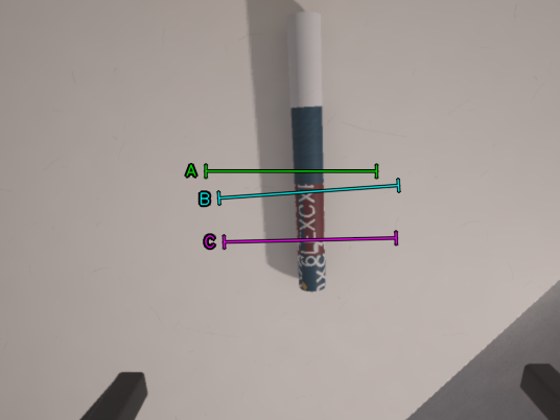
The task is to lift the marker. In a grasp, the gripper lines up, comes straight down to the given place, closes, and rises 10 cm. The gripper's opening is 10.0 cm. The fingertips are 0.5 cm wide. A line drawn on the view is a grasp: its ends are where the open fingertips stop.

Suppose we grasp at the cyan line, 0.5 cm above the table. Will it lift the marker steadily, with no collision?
Yes
